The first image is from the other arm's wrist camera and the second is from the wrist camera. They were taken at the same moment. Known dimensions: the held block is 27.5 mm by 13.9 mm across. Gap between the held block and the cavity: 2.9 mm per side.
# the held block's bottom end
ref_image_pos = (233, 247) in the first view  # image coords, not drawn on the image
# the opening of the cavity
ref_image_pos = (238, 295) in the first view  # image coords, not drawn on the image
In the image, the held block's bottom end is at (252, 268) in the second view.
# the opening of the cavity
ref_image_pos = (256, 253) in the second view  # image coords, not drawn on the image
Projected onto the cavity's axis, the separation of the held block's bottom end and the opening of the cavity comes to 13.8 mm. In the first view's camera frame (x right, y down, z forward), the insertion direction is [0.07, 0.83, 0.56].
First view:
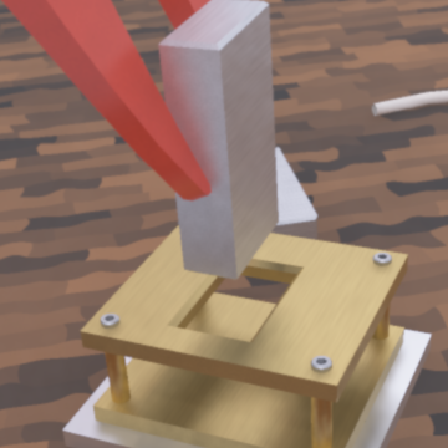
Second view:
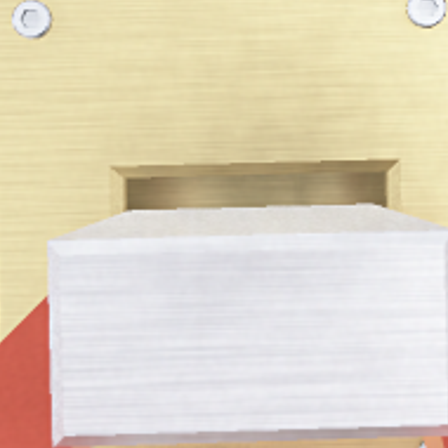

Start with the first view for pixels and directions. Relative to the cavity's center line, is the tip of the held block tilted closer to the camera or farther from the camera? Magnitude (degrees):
farther, 2°
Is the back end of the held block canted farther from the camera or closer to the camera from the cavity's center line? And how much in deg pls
closer, 2°
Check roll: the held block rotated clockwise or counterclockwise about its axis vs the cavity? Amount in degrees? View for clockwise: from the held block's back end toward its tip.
0°
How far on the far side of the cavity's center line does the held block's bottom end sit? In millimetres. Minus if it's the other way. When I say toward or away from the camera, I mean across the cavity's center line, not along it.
0.3
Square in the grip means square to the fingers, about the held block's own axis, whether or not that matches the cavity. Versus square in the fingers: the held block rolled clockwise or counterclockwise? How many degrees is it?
0°
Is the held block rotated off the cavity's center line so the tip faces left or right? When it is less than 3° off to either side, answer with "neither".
neither
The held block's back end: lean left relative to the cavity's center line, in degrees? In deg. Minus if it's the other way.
1
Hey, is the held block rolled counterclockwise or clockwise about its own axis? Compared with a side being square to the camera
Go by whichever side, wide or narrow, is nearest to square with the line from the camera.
clockwise
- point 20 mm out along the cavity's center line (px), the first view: (233, 226)
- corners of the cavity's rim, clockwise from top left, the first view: (228, 257), (296, 269), (248, 337), (175, 323)
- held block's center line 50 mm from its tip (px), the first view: (218, 54)
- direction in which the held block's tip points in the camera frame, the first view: [0.08, 0.80, 0.59]
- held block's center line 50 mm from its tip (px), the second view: (254, 325)
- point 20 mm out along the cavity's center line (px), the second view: (250, 267)
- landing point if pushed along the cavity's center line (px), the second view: (256, 258)
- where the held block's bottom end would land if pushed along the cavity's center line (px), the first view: (236, 294)
